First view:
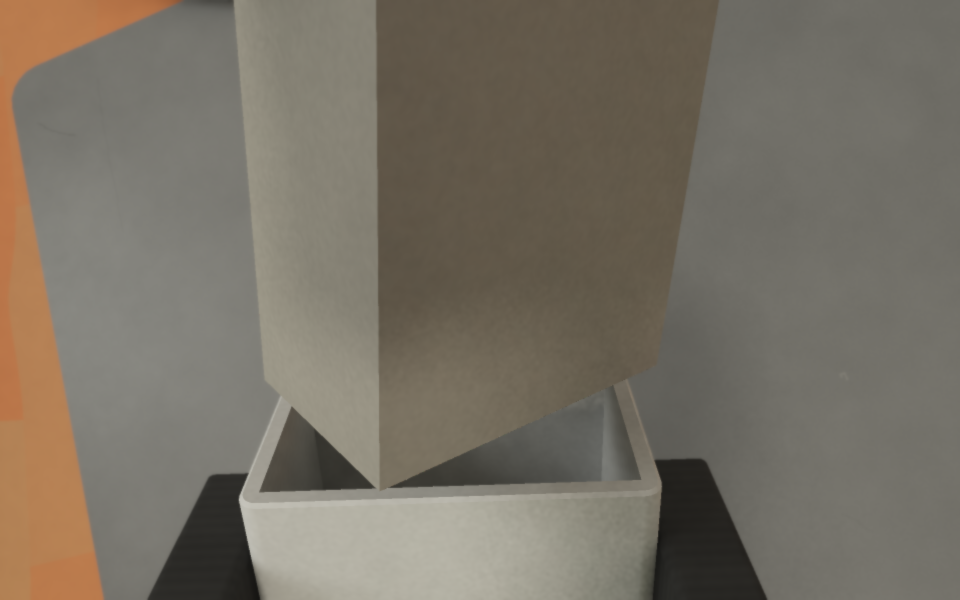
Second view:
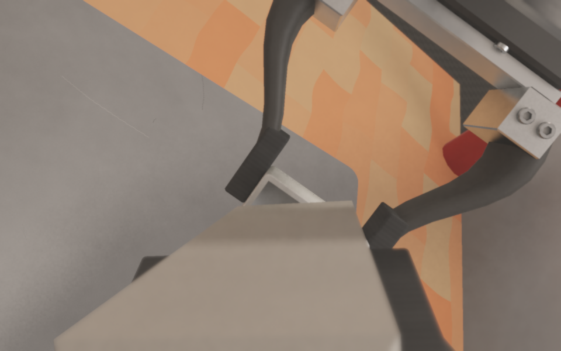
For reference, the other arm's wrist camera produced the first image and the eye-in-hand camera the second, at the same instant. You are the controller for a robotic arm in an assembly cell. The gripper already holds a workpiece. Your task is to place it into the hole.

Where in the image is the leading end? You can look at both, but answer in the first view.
(467, 381)

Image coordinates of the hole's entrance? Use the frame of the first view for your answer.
(452, 418)

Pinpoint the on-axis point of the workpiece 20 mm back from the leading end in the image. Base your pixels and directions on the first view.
(476, 206)

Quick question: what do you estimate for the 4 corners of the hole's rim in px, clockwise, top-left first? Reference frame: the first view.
(305, 370), (605, 360), (641, 479), (258, 492)

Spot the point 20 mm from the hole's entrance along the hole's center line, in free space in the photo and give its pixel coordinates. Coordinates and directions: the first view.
(443, 260)

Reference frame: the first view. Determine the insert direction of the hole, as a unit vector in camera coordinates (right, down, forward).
[0.04, 0.90, 0.43]

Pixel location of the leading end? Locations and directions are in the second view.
(296, 236)

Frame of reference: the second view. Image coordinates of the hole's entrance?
(295, 242)

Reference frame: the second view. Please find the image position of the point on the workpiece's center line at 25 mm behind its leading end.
(289, 255)

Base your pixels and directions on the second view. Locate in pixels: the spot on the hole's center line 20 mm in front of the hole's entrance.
(294, 261)

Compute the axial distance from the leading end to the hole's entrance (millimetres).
7.2

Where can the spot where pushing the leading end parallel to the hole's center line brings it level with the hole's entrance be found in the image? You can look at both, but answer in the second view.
(296, 230)

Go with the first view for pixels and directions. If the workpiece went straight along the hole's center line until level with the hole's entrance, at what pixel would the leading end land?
(470, 436)

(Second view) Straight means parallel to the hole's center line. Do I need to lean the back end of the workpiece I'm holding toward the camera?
No.

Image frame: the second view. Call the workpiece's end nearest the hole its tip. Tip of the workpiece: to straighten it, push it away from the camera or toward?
Toward

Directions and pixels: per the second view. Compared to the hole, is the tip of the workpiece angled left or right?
Right.

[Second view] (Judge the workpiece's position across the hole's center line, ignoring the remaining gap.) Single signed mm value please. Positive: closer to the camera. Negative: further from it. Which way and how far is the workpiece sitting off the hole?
4.2

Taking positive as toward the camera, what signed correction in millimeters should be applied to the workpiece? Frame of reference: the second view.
-4.2 mm

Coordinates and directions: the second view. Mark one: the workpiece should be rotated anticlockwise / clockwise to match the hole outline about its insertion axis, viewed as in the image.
clockwise

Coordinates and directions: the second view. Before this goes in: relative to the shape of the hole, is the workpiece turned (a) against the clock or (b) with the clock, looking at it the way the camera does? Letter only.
a

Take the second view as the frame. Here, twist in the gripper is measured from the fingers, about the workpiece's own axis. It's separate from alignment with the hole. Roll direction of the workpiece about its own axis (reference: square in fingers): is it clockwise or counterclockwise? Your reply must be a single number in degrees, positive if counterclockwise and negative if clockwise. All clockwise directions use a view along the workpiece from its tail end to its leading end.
+1
